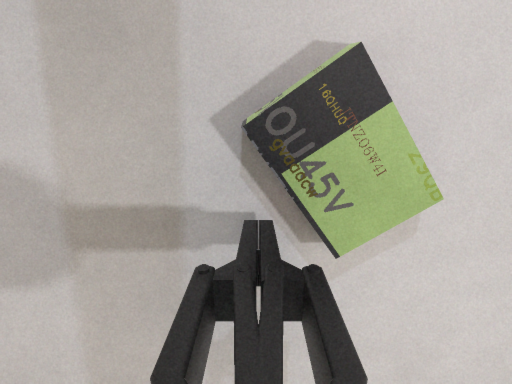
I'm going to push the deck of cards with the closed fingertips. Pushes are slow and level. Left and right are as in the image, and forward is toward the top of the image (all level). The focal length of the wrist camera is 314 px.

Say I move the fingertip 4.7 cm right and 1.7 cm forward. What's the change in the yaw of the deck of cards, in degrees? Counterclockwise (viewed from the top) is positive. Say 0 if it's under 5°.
31
